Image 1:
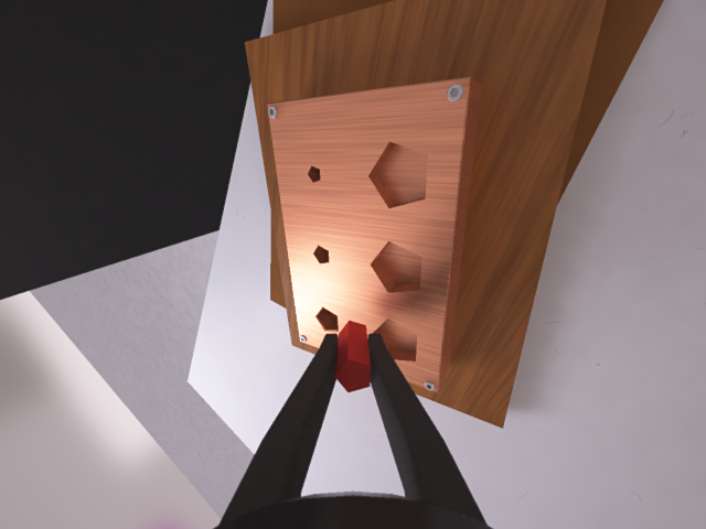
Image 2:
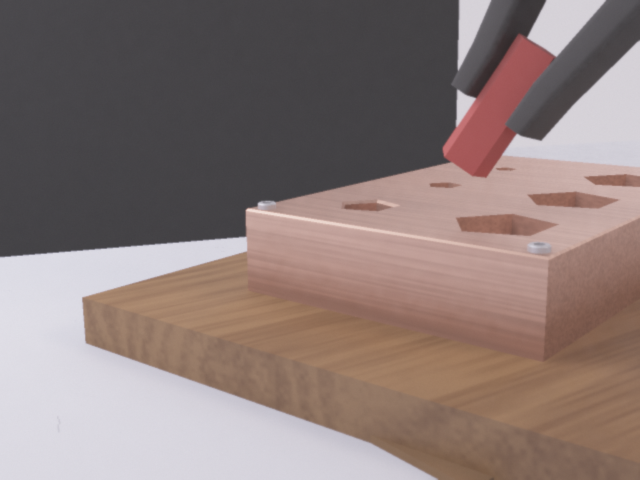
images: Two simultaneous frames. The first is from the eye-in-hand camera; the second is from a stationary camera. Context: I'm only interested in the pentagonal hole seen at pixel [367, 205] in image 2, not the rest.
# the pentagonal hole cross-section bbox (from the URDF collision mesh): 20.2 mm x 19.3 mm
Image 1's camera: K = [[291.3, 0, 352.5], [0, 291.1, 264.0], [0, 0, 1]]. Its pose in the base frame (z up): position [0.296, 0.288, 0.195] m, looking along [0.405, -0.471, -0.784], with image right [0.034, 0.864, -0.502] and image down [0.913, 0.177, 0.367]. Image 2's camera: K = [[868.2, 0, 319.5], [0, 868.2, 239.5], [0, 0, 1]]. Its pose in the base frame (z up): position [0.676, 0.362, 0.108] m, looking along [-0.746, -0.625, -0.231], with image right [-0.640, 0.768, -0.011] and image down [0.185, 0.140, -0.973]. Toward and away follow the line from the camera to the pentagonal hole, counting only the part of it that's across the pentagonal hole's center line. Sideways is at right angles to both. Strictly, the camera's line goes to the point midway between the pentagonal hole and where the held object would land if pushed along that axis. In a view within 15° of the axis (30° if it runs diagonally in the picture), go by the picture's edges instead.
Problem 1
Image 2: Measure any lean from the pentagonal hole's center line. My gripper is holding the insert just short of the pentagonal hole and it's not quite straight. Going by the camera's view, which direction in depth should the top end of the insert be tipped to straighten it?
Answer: Away from the camera
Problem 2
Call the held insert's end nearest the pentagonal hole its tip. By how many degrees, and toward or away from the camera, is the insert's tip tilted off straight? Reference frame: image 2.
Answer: 8 degrees, away from the camera.
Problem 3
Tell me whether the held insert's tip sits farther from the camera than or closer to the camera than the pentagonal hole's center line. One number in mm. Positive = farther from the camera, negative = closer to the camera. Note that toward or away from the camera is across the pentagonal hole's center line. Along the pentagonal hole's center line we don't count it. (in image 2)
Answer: -9
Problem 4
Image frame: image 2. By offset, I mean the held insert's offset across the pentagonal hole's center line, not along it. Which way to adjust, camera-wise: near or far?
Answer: Far.
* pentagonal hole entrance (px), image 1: (327, 320)
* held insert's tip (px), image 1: (353, 333)
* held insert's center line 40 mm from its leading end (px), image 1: (354, 368)
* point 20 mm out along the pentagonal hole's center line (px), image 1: (311, 335)
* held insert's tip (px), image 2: (462, 163)
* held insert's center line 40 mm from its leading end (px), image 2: (529, 65)
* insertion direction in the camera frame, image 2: [0.01, 0.97, 0.23]
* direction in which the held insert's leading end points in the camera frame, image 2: [-0.50, 0.79, 0.36]
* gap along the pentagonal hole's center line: 17 mm
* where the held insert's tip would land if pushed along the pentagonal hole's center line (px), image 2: (461, 211)
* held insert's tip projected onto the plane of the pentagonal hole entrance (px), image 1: (366, 320)
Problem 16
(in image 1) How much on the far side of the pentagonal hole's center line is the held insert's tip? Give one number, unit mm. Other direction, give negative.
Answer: -29
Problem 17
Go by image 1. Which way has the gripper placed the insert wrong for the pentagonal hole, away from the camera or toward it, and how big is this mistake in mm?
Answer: Toward the camera, 29 mm.
